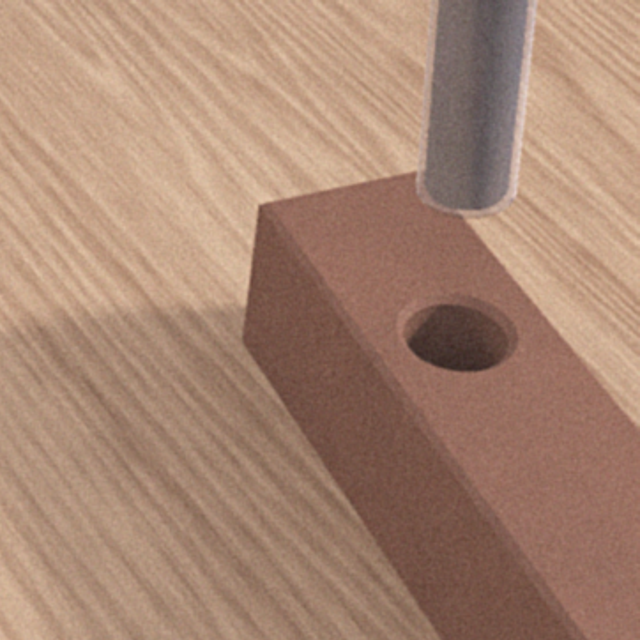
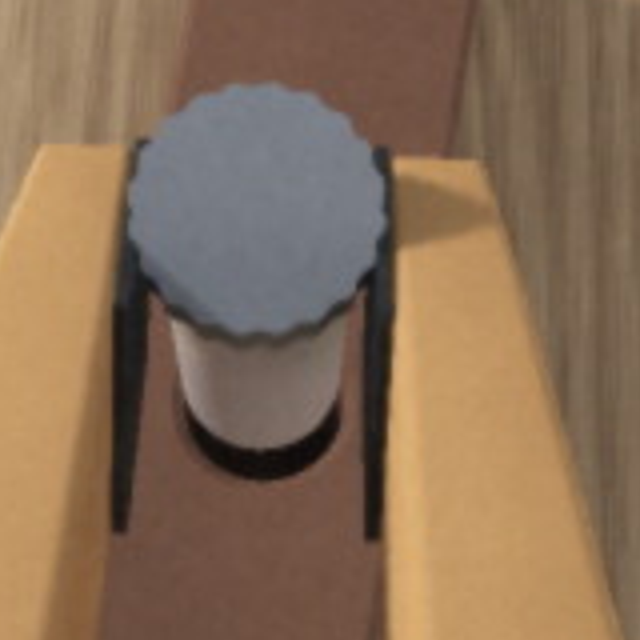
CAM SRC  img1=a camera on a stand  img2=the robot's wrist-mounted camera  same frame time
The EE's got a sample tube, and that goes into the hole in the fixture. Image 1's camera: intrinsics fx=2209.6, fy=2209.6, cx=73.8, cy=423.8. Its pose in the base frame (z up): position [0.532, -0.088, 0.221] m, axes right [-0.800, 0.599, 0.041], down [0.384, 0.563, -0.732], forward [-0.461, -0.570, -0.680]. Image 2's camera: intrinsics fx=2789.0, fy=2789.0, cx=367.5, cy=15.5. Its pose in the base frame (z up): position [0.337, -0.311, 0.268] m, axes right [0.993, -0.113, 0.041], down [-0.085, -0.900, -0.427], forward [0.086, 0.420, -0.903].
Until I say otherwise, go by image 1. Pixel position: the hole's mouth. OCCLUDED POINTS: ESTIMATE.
(457, 331)

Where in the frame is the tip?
(465, 196)

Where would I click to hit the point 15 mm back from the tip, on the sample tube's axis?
(474, 94)

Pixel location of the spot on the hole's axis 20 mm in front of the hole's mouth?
(481, 215)

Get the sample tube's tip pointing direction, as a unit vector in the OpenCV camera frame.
[0.02, 0.81, 0.58]

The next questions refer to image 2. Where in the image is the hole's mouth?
(264, 399)

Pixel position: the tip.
(260, 372)

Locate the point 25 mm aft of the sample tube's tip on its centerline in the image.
(259, 312)

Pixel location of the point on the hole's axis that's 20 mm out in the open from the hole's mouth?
(266, 326)

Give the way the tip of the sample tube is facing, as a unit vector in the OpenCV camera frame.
[-0.03, 0.30, 0.95]

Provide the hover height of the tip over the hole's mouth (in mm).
20.2

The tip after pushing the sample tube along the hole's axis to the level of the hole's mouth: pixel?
(259, 442)

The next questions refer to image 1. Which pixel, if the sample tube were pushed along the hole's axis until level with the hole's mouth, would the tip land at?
(441, 314)

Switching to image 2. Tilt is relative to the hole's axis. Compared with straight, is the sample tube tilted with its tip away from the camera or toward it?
It's tilted with its tip away from the camera.

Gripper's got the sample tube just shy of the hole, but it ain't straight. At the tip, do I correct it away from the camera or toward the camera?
Toward

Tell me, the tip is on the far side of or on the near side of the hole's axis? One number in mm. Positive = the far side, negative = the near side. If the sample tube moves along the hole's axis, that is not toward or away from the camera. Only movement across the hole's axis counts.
-4.0

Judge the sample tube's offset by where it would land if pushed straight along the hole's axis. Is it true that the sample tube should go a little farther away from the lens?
Yes

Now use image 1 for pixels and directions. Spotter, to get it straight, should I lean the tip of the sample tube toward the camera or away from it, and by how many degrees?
Away from the camera, 6°

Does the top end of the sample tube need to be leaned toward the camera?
Yes
